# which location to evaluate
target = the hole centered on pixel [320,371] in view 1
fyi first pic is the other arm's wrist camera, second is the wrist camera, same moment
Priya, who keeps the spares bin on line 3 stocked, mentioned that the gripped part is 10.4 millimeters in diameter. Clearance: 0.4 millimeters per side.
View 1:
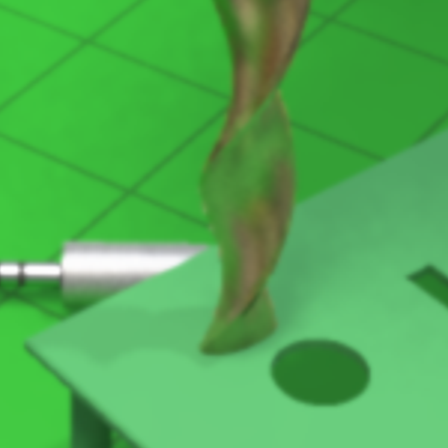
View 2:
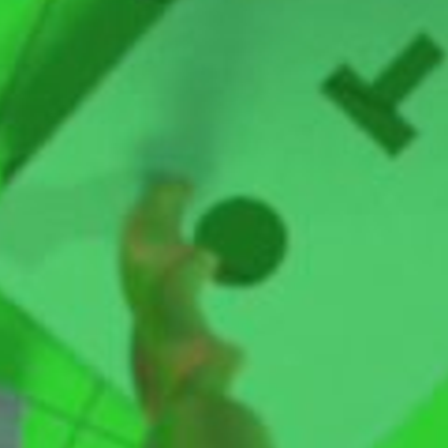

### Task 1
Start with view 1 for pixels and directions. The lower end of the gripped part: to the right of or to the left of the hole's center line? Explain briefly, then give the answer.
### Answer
Leading end at (238, 336), hole at (320, 371)
Gap along the axis ≈ 0.2 mm
Pushed straight in, it lands at (238, 337)
Its miss has a component of 85.0 px to the left
Scale that way ≈ 8.95 px/mm
Offset = 85.0 / 8.95 = 9.5 mm
Final answer: left
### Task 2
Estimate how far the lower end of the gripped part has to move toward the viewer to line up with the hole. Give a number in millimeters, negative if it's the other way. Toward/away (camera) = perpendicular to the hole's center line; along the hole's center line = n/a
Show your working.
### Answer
View 1: leading end at (238, 336), hole at (320, 371)
View 2: leading end at (156, 209), hole at (239, 242)
Let g be the gap along the axis, d the offset away from view 1's camera, and s the offset to the right in view 1
s ≈ -9.5 mm
In view 1 it looks 3.1 mm out along the axis: 0.74 g + 0.67 d + 0.02 s = 3.1
In view 2 it looks -6.8 mm out along the axis: 0.32 g - 0.91 d + 0.27 s = -6.8
Solving: g = 0.2 mm, d = 4.7 mm
Final answer: 4.7
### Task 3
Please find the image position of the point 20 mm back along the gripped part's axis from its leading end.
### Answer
(247, 195)
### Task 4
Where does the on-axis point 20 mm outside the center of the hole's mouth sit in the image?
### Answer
(335, 230)
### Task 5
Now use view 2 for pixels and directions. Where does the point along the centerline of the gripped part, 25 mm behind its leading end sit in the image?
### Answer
(170, 281)
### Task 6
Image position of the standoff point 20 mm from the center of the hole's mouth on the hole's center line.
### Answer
(259, 301)
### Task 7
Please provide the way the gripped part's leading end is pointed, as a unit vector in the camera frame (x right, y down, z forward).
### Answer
[-0.01, -0.37, 0.93]
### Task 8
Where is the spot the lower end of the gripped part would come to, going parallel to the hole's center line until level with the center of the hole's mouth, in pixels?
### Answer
(156, 208)
